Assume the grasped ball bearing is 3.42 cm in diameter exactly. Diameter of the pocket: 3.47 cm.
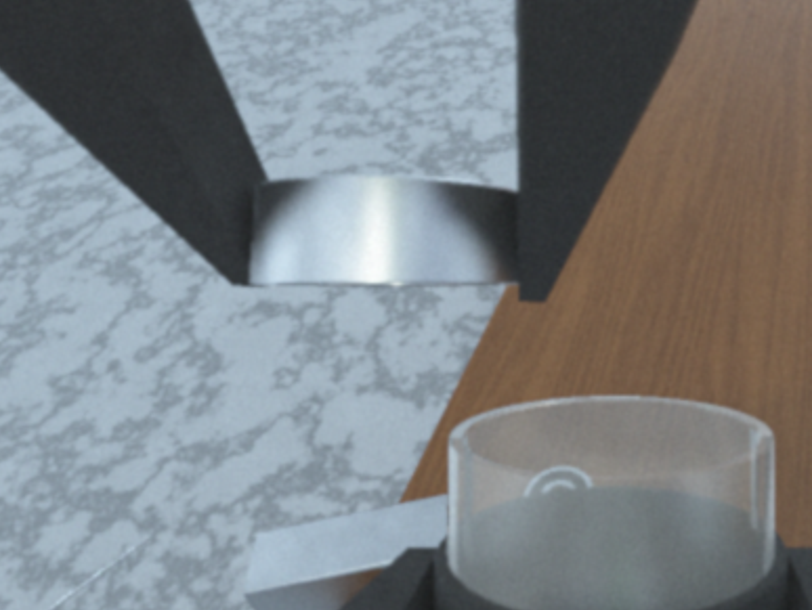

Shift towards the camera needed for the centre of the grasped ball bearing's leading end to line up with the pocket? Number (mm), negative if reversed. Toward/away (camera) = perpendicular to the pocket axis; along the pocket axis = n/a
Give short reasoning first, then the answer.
Leading end at (391, 284), pocket at (612, 430)
Gap along the axis ≈ 16.7 mm
Pushed straight in, it lands at (390, 411)
Its miss has a component of 27.8 px farther from the camera
Scale that way ≈ 1.91 px/mm
Offset = 27.8 / 1.91 = 14.6 mm
=> 14.6

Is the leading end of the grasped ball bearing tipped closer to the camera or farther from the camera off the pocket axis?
closer

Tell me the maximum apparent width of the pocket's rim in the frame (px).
292 px

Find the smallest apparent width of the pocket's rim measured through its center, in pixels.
76 px

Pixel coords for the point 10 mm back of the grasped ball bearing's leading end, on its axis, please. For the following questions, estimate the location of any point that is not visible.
(394, 209)

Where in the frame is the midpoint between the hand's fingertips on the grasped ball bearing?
(400, 261)

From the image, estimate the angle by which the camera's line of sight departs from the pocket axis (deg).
76°
